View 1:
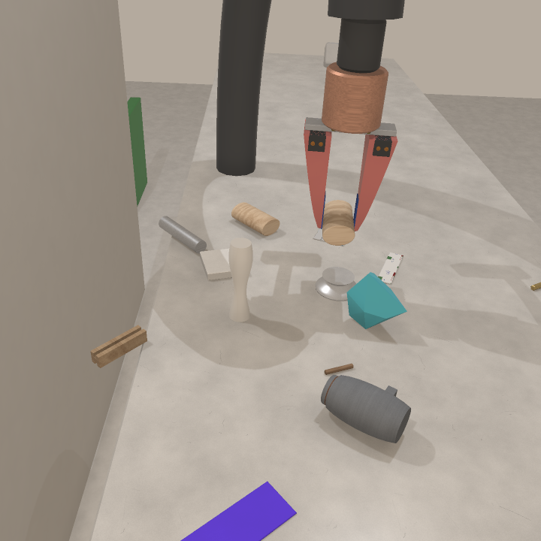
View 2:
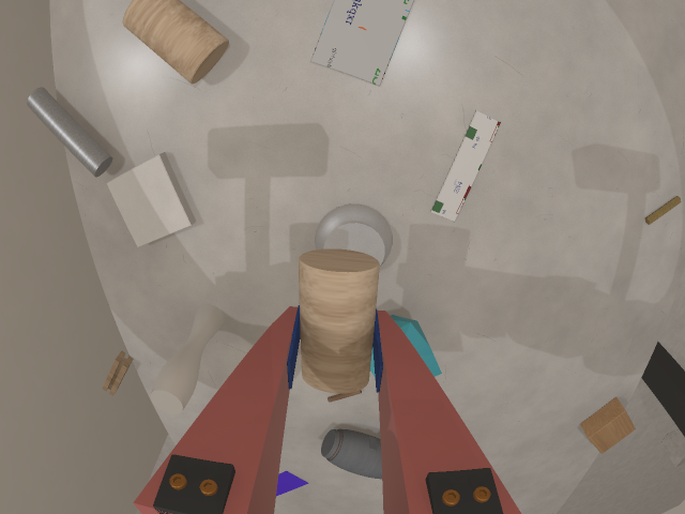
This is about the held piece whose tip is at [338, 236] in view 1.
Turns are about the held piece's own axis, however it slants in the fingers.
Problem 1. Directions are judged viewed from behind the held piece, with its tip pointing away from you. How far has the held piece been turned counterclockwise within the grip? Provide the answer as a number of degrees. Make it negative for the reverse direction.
-9
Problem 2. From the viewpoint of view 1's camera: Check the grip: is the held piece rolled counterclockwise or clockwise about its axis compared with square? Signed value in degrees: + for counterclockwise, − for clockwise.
9
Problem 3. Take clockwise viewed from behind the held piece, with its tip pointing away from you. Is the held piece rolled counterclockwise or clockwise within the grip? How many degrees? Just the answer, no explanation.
clockwise, 9°
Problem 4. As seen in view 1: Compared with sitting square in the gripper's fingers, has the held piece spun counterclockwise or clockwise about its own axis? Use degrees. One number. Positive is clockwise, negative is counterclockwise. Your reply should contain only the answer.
-9
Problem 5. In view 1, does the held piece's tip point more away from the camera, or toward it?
toward
